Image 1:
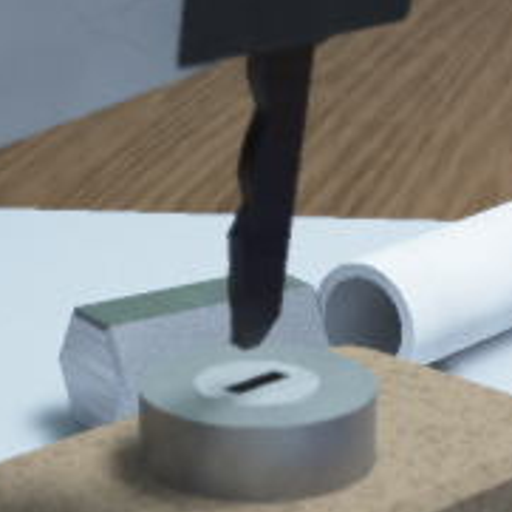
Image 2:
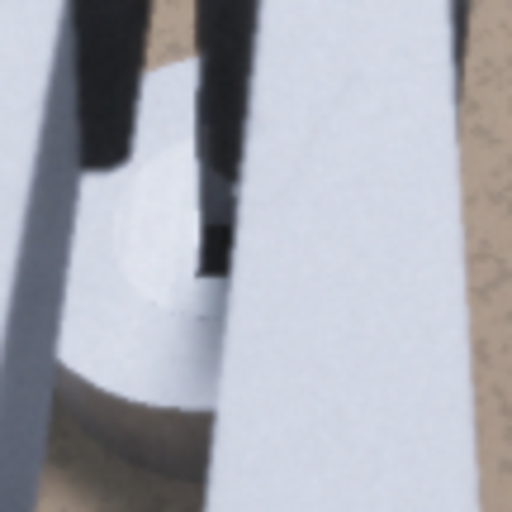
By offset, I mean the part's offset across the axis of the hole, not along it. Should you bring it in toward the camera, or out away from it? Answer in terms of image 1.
Out away from it
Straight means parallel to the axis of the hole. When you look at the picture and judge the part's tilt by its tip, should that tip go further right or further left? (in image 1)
The tip should go further right.
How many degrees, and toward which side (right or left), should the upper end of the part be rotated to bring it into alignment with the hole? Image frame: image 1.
6° to the left
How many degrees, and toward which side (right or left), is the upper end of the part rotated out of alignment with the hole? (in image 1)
6° to the right
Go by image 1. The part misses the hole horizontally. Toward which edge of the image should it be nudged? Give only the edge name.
right
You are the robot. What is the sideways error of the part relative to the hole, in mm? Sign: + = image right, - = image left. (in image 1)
-1 mm
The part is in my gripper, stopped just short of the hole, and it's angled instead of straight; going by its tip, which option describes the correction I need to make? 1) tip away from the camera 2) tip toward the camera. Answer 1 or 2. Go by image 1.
2
